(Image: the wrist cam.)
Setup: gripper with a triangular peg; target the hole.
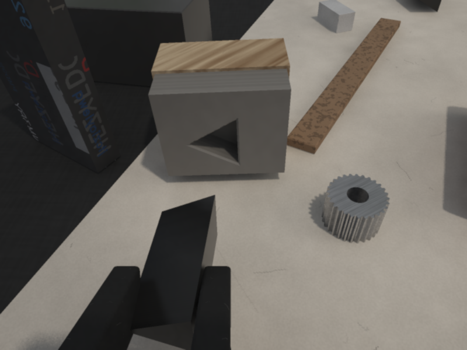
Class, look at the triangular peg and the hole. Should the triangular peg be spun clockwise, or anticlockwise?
anticlockwise
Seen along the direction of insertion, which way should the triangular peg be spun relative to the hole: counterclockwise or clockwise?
It should be spun counterclockwise.
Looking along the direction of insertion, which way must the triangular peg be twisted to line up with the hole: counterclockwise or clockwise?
counterclockwise
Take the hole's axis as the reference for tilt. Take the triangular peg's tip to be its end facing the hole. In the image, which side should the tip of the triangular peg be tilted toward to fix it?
Left
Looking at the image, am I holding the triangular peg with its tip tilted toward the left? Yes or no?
No
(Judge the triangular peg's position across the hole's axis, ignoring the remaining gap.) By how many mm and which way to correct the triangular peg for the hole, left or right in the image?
7 mm right
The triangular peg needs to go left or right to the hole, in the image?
Right
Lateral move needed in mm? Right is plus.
7 mm
